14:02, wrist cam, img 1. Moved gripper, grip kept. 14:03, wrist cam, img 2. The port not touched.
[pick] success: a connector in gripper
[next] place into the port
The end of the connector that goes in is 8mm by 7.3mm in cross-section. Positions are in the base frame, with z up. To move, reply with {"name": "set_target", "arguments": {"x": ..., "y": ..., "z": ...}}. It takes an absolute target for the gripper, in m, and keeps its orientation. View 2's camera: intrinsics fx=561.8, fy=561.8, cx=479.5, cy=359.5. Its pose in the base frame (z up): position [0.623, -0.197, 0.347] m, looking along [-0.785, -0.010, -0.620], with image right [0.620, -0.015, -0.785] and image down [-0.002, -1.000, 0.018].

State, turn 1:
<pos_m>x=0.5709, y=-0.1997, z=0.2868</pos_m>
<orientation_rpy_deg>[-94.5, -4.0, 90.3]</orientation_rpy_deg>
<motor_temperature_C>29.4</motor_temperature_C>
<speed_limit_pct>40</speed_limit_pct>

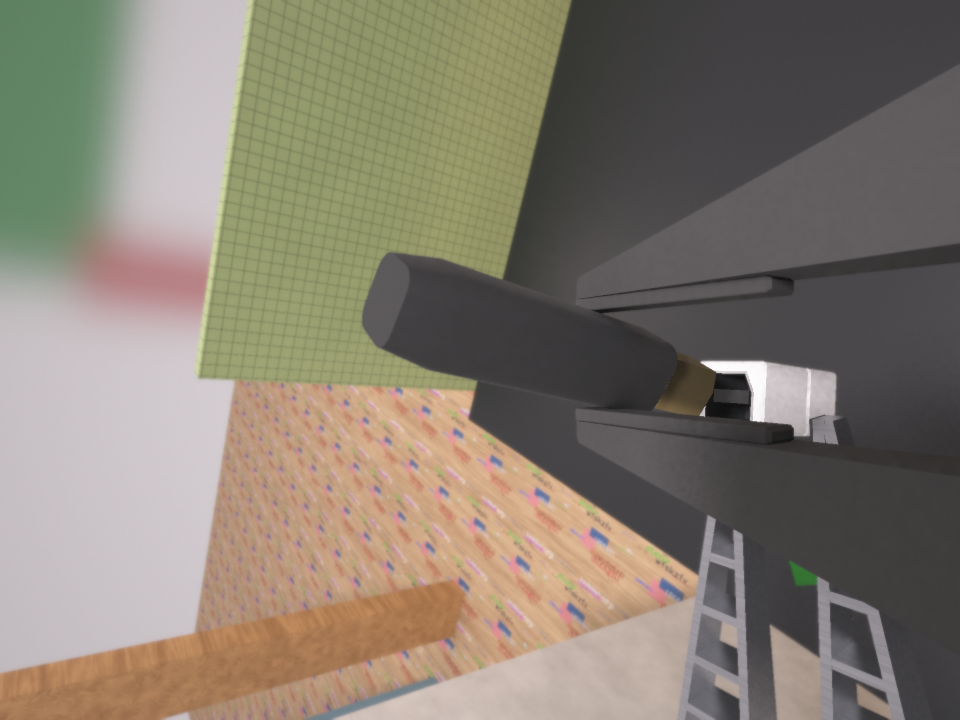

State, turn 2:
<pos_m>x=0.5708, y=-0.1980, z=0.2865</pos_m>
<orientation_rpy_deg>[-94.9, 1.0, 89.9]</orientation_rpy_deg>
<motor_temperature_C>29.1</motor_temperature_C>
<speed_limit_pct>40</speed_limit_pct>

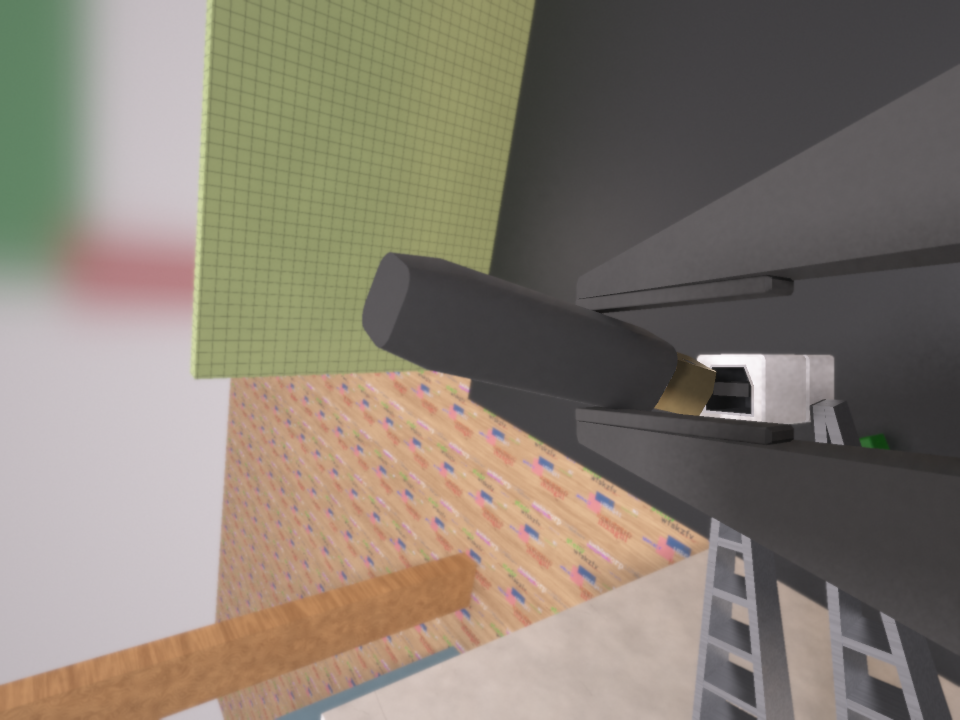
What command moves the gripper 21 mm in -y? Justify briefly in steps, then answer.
Now at x=0.5708, y=-0.1980, z=0.2865
Move by x=0.0000, y=-0.0210, z=0.0000
x: 0.5708 + 0.0000 = 0.5708
y: -0.1980 - 0.0210 = -0.2190
z: 0.2865 + 0.0000 = 0.2865
Answer: {"name": "set_target", "arguments": {"x": 0.5708, "y": -0.2190, "z": 0.2865}}
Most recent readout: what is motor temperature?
29.1 C
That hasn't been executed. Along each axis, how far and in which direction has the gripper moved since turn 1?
x=-0.0001, y=0.0017, z=-0.0003
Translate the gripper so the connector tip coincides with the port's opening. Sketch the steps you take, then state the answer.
Now at x=0.5708, y=-0.1980, z=0.2865
Move by x=-0.0006, y=-0.0014, z=-0.0121
x: 0.5708 - 0.0006 = 0.5702
y: -0.1980 - 0.0014 = -0.1994
z: 0.2865 - 0.0121 = 0.2744
Answer: {"name": "set_target", "arguments": {"x": 0.5702, "y": -0.1994, "z": 0.2744}}
